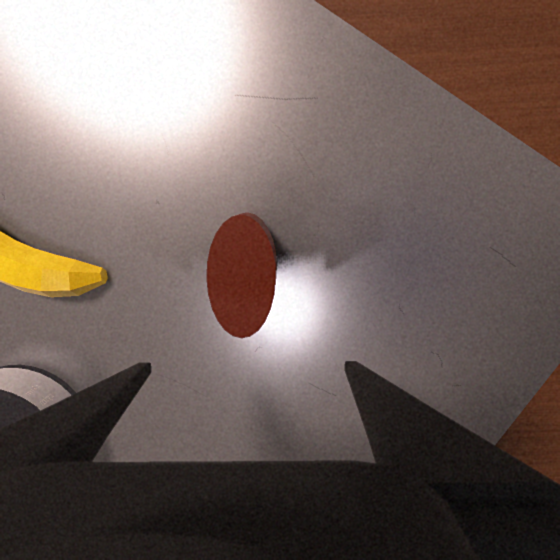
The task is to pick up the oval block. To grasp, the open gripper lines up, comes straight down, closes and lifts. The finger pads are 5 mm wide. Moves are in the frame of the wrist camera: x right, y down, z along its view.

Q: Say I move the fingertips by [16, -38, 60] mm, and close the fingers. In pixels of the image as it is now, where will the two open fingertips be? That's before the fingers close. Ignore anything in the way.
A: [216, 271] and [355, 270]

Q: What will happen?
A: A finger hits the oval block on the way in.

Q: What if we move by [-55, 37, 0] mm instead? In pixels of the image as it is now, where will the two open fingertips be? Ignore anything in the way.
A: [10, 462] and [203, 460]

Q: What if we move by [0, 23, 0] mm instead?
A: [152, 427] and [345, 425]

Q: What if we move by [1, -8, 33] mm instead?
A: [175, 334] and [335, 333]

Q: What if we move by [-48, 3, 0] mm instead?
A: [26, 375] and [219, 374]
